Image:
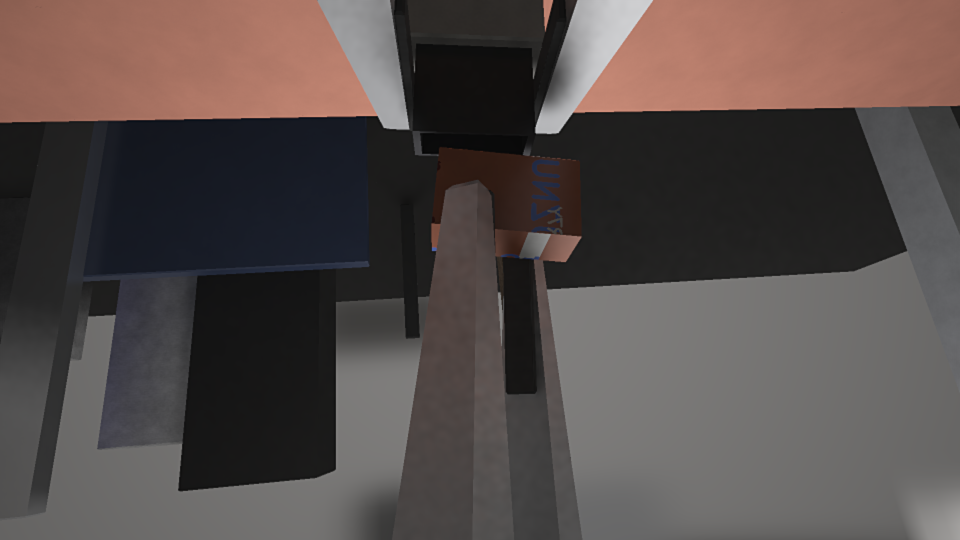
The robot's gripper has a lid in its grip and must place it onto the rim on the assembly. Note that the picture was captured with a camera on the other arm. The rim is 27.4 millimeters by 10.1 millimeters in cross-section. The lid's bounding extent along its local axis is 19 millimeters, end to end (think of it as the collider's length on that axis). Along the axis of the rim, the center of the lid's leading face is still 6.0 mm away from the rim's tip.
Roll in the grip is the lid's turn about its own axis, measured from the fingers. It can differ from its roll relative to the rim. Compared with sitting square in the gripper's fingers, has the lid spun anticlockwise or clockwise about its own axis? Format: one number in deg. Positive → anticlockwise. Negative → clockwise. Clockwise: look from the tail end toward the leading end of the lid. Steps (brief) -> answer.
Across its leading end, its midline runs from [439, 163] to [571, 176]
Square in the fingers, that would run from [447, 183] to [571, 155]
So it's rolled about 31° clockwise
Final answer: -31
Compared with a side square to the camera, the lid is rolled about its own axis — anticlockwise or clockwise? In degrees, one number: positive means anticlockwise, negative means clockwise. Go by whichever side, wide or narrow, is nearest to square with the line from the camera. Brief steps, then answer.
Across its leading end, its midline runs from [439, 163] to [571, 176]
Square to the camera, that would run from [439, 168] to [573, 172]
So it's rolled about 6° clockwise
Final answer: -6
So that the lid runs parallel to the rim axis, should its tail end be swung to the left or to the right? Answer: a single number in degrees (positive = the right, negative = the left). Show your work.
Leading end at [506, 170]
10 mm back along its center line: [504, 208]
If it were straight, that would be at [506, 210]
The difference has a component of 2.6 px to the left
At about 4.49 px/mm, that's 2.6 / 4.49 = 0.6 mm
Its tail end leans asin(0.6 / 10) = 3° that way, so its leading end points to the right
Final answer: +3
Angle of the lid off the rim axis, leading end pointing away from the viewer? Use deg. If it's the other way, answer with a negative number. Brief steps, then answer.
If it were straight, the lid would be seen about 61° from end-on
It's seen about 56° from end-on
Its tail end leans 61 - 56 = 5° toward the viewer, so its leading end points away from the viewer
Final answer: +5
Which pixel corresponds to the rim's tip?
[473, 145]
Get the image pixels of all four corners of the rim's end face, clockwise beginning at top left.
[412, 131], [535, 134], [528, 158], [415, 155]
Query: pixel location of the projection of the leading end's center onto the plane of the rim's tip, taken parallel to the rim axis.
[505, 147]
